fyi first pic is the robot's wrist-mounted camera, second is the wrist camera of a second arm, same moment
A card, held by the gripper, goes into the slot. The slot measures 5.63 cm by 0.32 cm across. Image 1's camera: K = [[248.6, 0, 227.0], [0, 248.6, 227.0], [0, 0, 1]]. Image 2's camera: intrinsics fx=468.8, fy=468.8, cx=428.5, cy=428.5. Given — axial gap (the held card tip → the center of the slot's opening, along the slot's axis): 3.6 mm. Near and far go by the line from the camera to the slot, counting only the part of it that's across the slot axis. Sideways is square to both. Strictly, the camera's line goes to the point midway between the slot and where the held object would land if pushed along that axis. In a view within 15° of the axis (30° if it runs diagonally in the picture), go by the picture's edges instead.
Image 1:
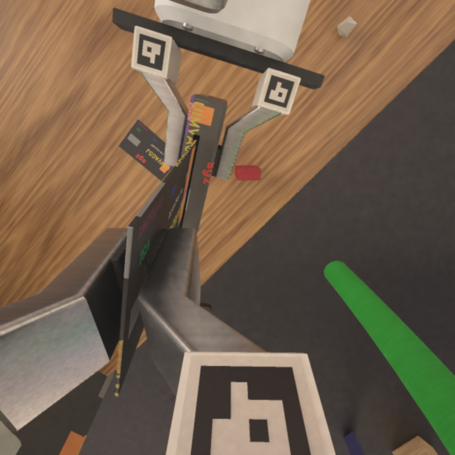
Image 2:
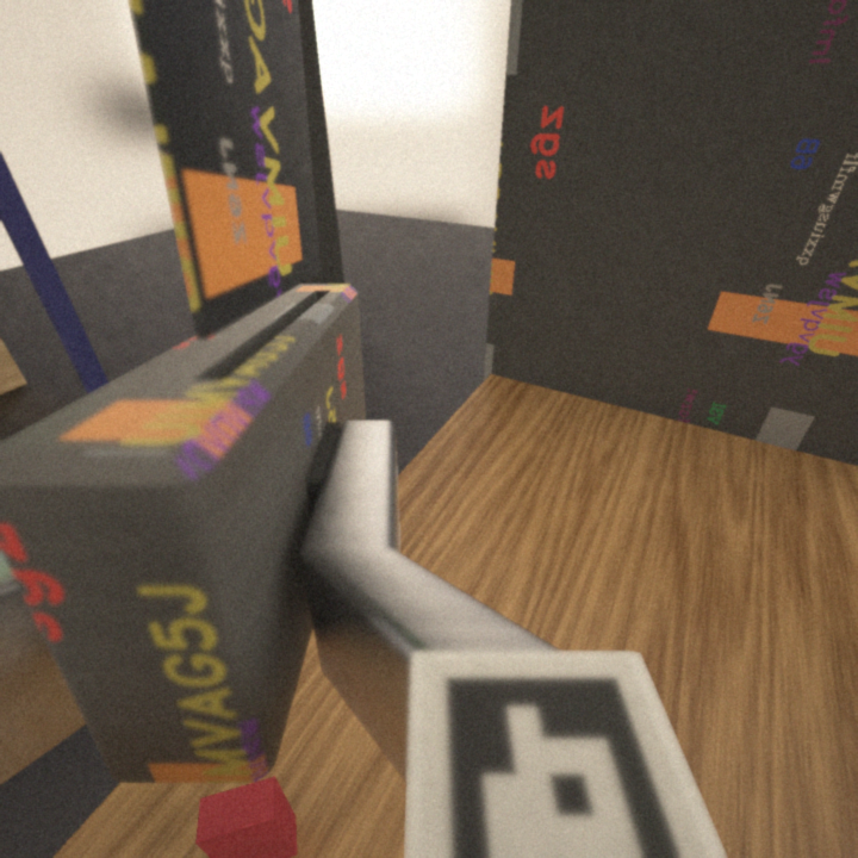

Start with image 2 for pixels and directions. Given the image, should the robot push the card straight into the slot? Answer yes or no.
Yes. It's lined up and straight, so slide it straight in.

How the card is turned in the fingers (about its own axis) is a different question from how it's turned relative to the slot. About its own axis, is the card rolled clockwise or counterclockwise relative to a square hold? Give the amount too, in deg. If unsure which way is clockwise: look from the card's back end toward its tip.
15° clockwise
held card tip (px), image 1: [186, 191]
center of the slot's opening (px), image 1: [186, 188]
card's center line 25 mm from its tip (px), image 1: [176, 212]
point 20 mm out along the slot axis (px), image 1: [179, 203]
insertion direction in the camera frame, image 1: [0.01, -0.48, 0.88]
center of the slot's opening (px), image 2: [286, 319]
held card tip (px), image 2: [280, 294]
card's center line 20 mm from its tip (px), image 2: [261, 139]
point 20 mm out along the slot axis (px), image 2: [267, 170]
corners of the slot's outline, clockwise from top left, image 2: [192, 380], [316, 289], [331, 289], [224, 380]
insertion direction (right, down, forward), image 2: [0.00, 0.90, 0.43]
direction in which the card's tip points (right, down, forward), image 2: [-0.01, 0.90, 0.43]
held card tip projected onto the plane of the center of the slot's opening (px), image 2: [283, 318]
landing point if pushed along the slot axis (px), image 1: [187, 189]
